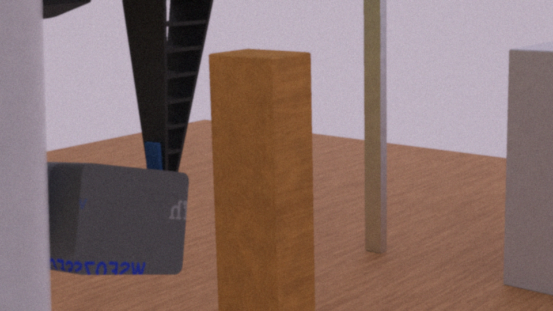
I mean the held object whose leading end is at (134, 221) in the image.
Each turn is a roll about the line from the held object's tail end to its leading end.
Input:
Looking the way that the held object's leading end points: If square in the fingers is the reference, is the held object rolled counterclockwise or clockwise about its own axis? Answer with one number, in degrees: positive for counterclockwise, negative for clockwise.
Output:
15

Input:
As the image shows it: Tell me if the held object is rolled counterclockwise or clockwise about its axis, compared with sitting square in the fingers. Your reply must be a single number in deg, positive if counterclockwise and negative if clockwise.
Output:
-15

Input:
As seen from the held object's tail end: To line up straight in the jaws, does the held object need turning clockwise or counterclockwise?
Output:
Clockwise
